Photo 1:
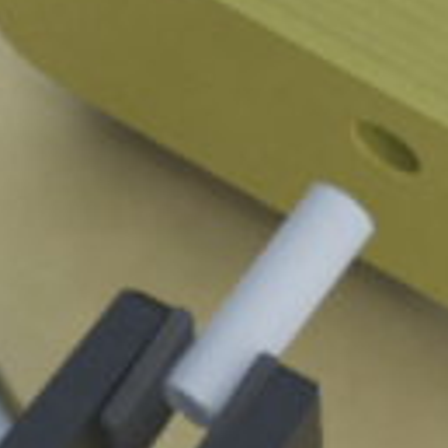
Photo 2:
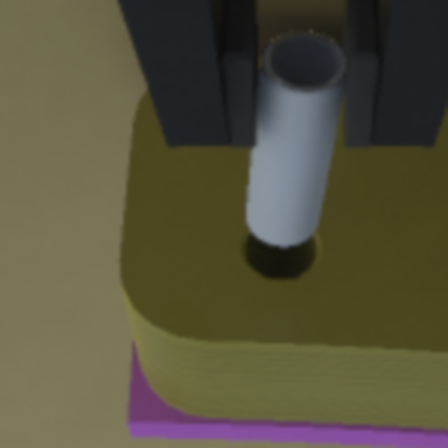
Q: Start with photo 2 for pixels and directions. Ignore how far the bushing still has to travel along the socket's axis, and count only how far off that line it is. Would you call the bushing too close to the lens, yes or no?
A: Yes
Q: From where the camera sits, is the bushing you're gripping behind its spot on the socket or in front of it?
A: In front
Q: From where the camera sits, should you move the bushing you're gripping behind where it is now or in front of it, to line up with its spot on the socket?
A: Behind
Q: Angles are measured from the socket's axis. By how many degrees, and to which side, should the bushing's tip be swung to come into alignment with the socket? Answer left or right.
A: 3 degrees, right
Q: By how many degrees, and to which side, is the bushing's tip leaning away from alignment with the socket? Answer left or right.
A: 3 degrees, left
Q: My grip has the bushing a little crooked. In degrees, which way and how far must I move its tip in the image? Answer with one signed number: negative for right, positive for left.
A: -3°
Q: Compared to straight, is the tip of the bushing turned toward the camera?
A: Yes
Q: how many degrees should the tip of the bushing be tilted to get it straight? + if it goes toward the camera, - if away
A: -2°
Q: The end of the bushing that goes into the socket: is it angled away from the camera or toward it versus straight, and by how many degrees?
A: Toward the camera, 2°
